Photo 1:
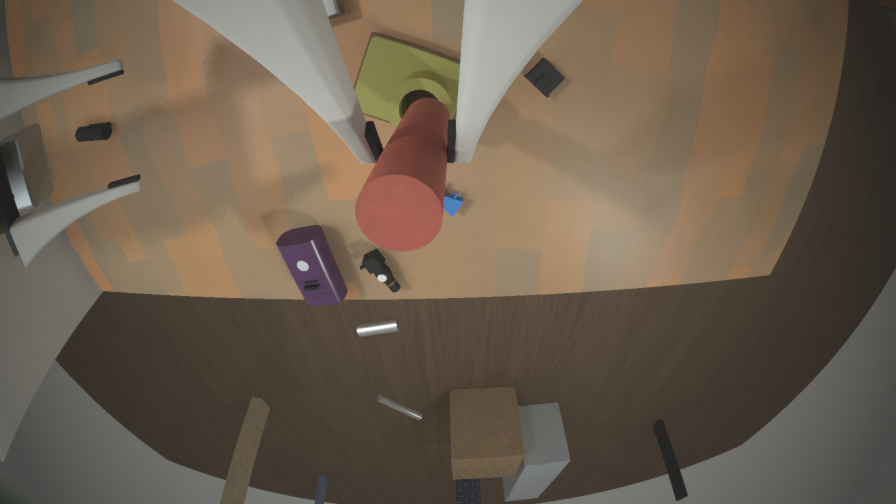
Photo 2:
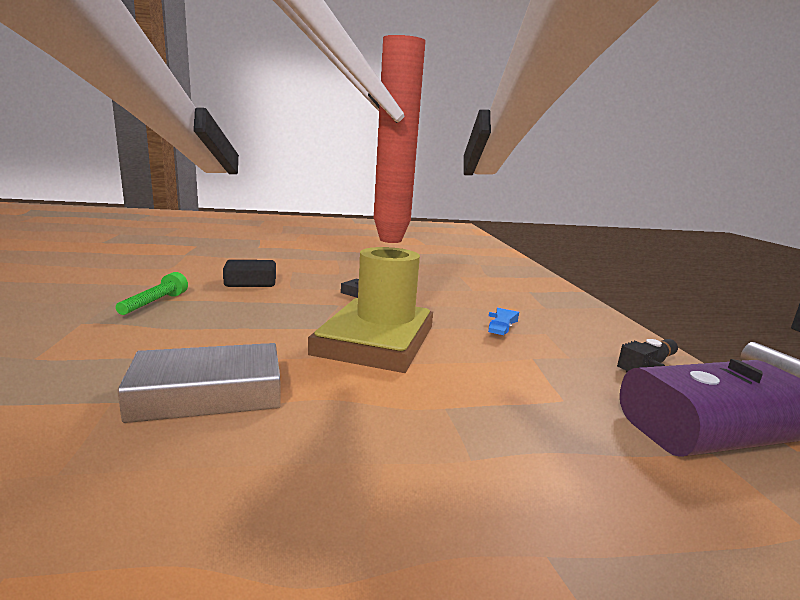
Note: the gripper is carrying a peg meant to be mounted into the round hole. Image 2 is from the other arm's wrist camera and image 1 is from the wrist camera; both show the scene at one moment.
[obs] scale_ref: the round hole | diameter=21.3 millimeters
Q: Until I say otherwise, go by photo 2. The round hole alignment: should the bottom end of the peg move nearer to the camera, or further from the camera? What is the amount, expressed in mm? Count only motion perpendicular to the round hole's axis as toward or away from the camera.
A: 5 mm nearer
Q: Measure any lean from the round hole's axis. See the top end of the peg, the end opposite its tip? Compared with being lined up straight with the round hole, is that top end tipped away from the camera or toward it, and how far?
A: Toward the camera, 2 degrees.
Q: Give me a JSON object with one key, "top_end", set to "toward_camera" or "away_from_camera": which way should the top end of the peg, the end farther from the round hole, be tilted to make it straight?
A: {"top_end": "away_from_camera"}
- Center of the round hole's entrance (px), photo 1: [419, 109]
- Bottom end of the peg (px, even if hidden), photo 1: [429, 113]
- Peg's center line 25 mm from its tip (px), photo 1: [425, 126]
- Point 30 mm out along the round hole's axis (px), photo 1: [415, 124]
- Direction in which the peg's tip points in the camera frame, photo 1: [0.03, -0.60, 0.80]
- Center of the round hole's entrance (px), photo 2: [389, 253]
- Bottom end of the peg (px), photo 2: [390, 240]
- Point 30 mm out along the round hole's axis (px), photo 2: [393, 198]
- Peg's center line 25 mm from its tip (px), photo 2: [393, 195]
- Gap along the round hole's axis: 6 mm
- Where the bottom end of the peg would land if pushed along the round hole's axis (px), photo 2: [390, 251]
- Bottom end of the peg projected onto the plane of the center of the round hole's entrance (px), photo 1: [430, 110]
